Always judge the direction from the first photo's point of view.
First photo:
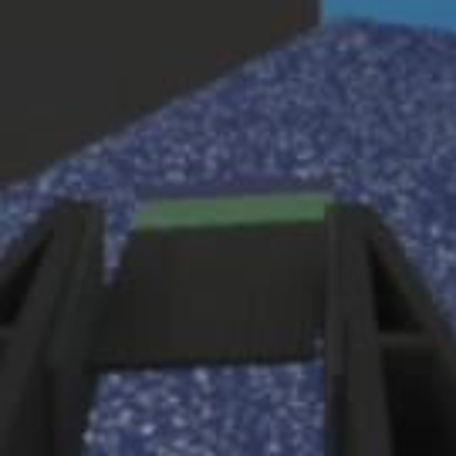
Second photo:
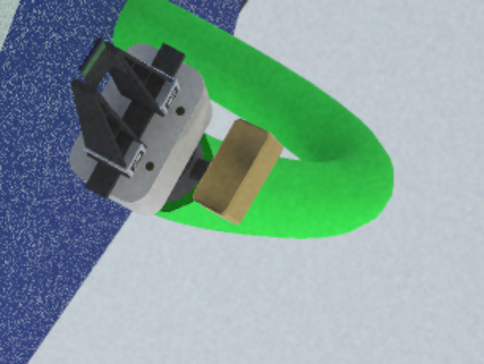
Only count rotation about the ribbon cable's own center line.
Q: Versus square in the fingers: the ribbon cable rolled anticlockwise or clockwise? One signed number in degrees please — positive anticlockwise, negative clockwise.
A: 5.8

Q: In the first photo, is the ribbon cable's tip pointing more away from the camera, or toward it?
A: away
